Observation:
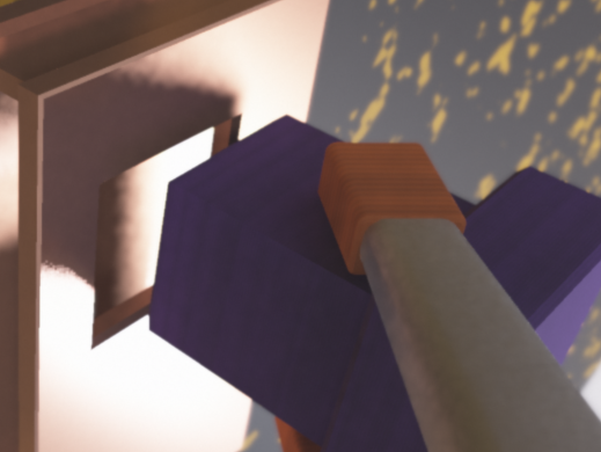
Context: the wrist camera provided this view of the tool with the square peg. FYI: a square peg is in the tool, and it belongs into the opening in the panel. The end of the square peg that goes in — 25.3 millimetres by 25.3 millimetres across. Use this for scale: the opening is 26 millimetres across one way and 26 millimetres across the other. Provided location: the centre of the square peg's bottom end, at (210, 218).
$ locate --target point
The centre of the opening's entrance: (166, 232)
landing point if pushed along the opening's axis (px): (193, 208)
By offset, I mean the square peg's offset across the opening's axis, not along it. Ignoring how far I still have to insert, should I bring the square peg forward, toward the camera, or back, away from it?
I should bring it forward.
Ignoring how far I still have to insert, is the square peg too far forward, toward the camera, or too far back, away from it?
It's too far back.
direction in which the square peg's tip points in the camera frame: [-0.71, -0.48, 0.51]
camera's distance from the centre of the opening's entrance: 14.1 cm
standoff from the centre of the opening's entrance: 3.2 mm
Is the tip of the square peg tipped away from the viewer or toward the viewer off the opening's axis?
toward
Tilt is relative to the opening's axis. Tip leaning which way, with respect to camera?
Toward the camera.
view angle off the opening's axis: 59°
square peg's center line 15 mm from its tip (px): (299, 269)
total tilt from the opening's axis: 3°
